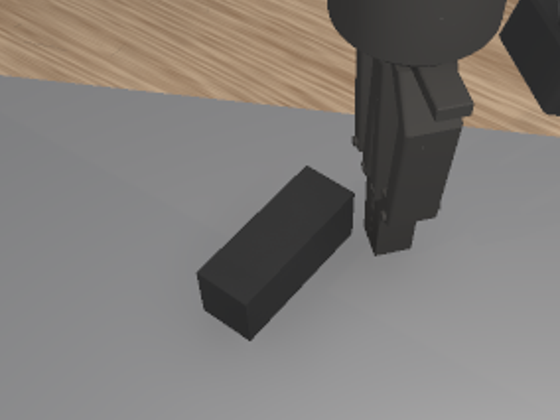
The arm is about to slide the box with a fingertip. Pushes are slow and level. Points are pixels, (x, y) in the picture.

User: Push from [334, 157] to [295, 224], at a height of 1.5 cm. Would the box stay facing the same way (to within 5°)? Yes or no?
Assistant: Yes

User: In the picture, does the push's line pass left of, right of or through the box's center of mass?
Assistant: Through it

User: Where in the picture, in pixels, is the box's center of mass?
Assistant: [278, 251]

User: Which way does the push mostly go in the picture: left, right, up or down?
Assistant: down
